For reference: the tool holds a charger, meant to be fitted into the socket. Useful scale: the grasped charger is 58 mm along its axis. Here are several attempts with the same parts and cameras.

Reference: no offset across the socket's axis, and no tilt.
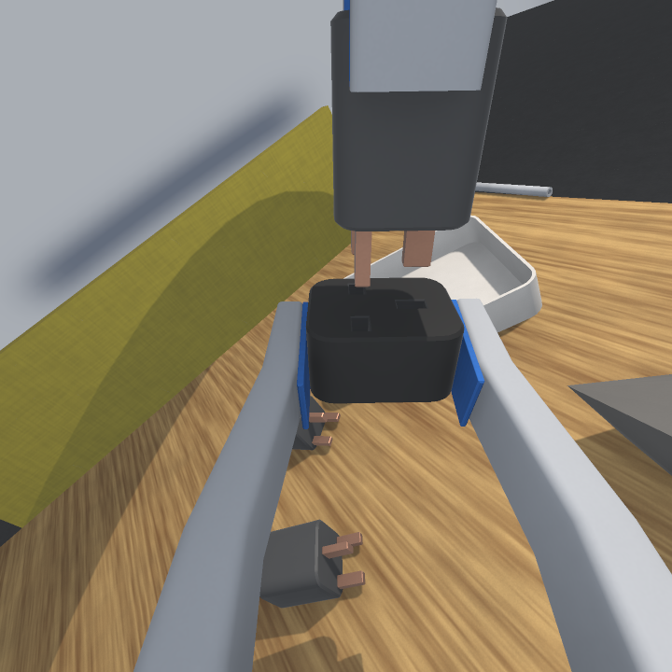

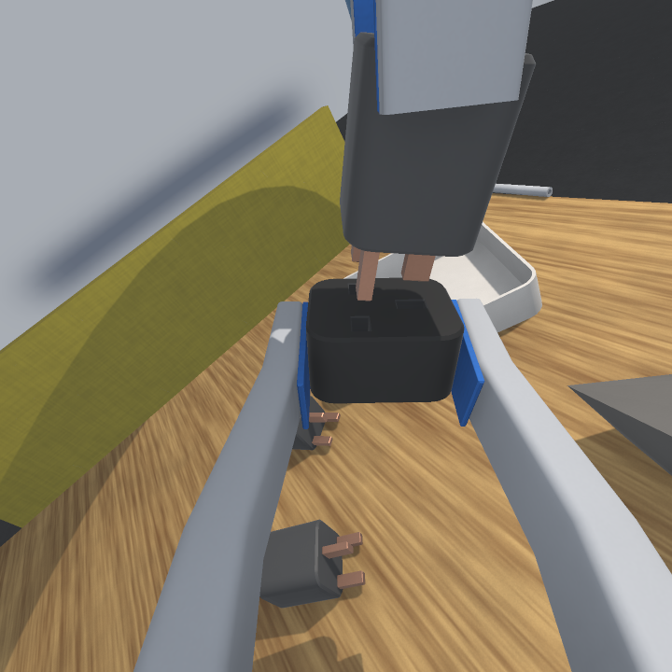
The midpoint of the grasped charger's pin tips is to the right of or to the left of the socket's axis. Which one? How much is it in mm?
Right, 0.2 mm

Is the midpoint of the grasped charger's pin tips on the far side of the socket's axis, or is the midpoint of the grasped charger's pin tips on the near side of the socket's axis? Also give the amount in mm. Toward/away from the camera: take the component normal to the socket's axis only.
Far side, 0.3 mm

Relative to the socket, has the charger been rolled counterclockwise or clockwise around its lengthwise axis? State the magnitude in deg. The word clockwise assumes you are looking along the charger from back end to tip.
Counterclockwise, 2 degrees

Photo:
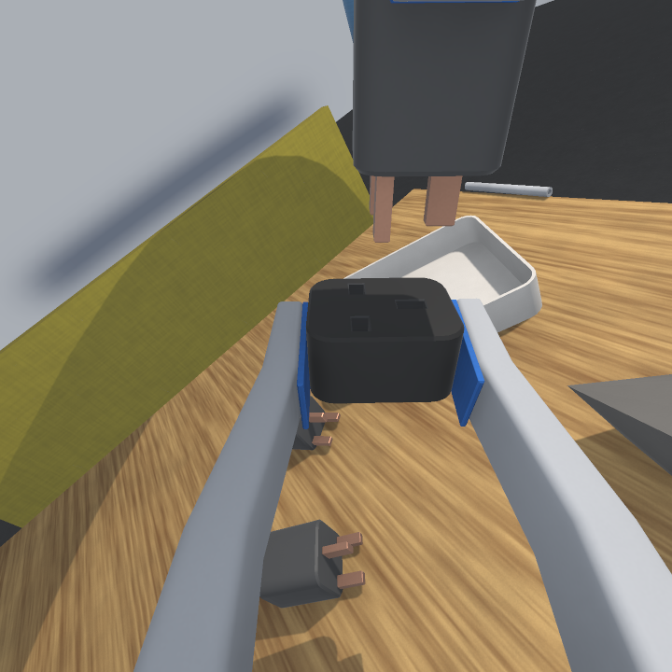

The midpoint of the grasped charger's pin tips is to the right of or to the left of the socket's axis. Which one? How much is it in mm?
Right, 5.0 mm

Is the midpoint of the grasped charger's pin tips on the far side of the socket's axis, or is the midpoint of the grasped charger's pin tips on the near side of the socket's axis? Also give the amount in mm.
Far side, 1.0 mm

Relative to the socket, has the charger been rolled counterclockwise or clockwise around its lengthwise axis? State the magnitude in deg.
Clockwise, 2 degrees

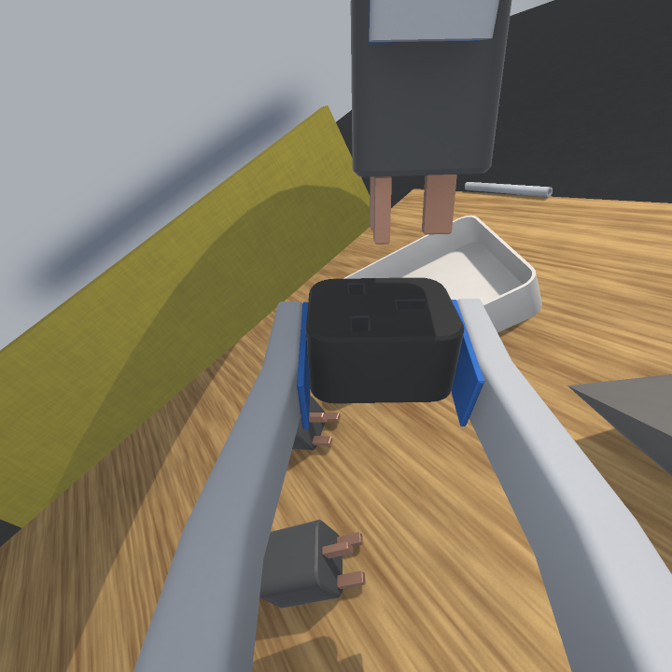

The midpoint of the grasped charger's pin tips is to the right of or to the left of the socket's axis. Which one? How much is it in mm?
Right, 5.1 mm

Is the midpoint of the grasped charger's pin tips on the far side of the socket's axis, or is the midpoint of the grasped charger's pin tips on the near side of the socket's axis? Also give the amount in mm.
Far side, 4.3 mm

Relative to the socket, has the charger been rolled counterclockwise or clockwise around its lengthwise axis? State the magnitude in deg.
Clockwise, 2 degrees

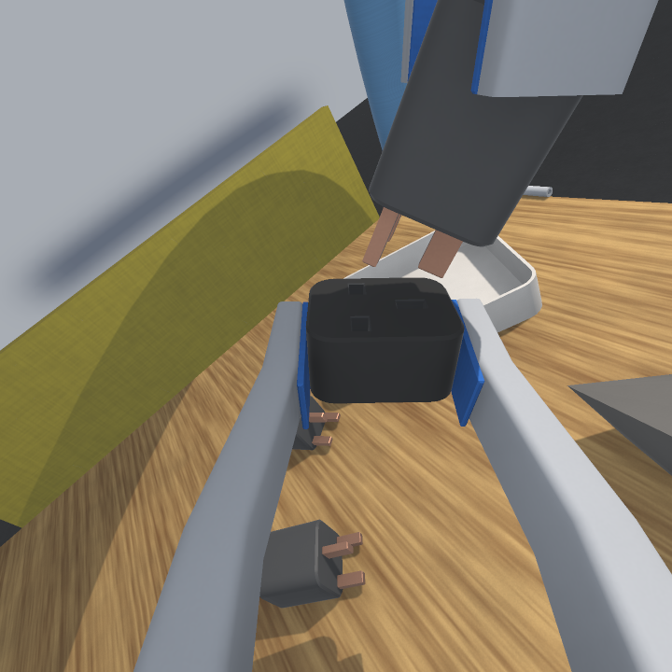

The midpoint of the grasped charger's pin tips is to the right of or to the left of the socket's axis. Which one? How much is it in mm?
Right, 4.7 mm

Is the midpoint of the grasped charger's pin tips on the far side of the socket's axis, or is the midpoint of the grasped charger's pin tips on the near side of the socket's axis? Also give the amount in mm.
Far side, 1.0 mm

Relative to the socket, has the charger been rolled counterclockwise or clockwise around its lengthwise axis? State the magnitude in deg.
Clockwise, 17 degrees

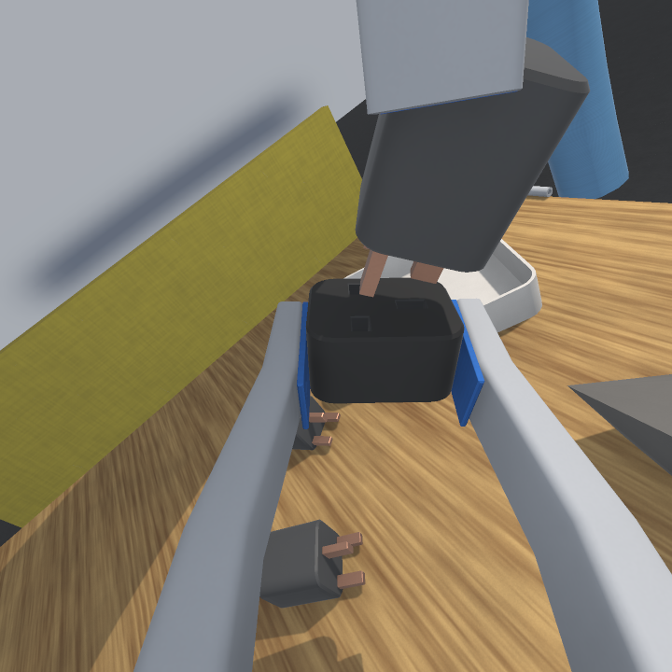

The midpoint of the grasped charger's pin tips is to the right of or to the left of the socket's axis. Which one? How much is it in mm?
Right, 2.5 mm

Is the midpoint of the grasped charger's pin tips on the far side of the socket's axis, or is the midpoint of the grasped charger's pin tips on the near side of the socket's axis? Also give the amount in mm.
Near side, 0.7 mm

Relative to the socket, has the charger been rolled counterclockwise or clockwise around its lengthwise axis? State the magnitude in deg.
Clockwise, 5 degrees

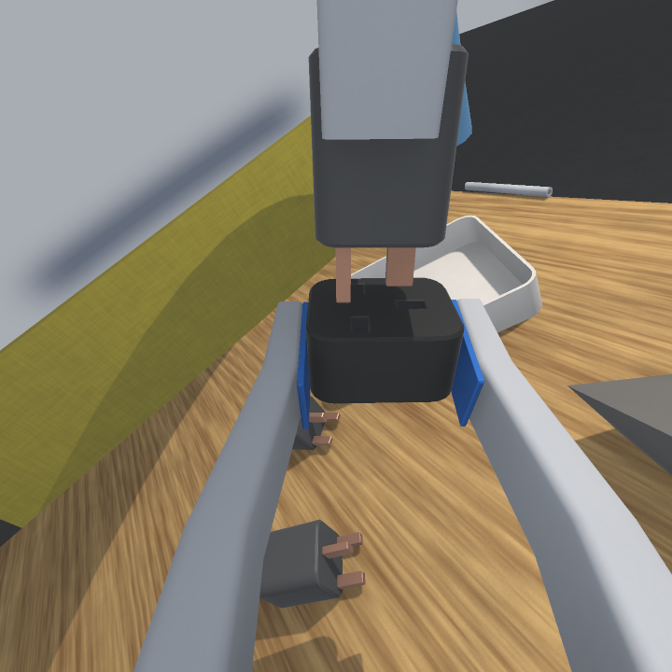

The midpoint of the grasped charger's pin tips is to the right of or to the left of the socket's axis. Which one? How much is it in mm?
Left, 4.7 mm

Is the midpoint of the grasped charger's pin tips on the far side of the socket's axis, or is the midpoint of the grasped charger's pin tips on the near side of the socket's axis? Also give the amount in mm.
Near side, 0.7 mm

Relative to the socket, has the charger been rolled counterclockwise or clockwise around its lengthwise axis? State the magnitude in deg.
Clockwise, 2 degrees

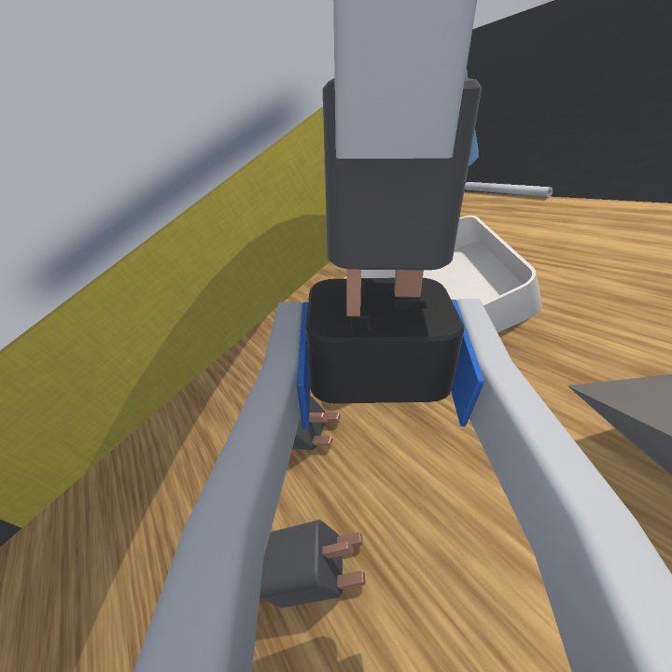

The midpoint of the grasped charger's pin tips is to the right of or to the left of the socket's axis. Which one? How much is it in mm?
Left, 1.7 mm

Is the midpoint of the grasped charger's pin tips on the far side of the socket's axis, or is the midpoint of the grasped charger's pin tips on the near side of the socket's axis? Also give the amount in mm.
Far side, 1.8 mm

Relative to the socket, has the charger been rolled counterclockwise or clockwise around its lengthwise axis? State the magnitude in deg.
Clockwise, 4 degrees
